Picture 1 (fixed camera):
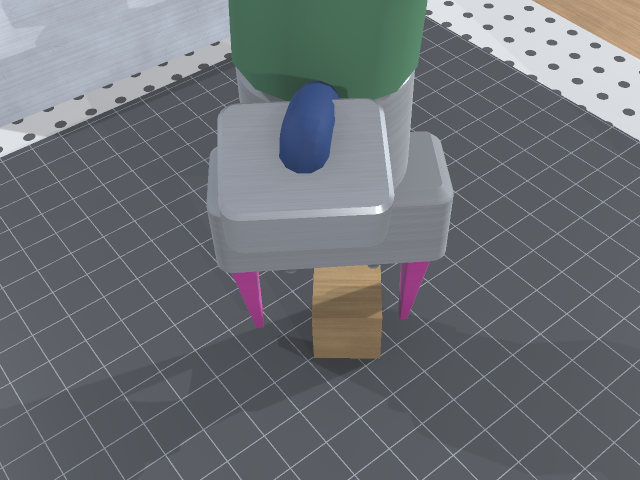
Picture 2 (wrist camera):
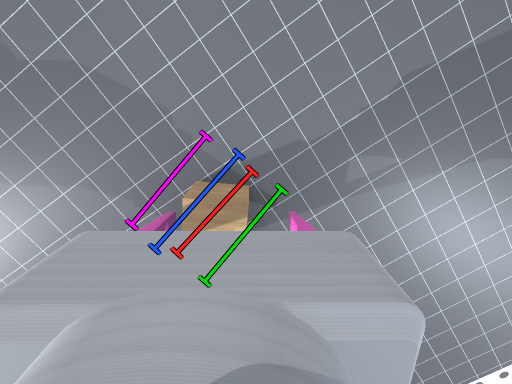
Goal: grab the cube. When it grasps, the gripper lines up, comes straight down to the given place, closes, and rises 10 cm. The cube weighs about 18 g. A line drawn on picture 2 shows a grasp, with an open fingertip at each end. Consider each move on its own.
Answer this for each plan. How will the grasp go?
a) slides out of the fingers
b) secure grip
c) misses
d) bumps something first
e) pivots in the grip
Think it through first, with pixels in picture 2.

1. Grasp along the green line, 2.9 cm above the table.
Open fingertips: [204, 281] and [281, 189]
Way in: clear.
The fingers overlap it by 0.3 cm from their tips.
They meet a corner or a slope.
That's too steep for friction to hold.
Answer: a

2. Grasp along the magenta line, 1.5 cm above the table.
Open fingertips: [131, 224] and [205, 136]
Way in: clear.
Between the pads: nothing. They close 0.8 cm to the side of it.
Answer: c
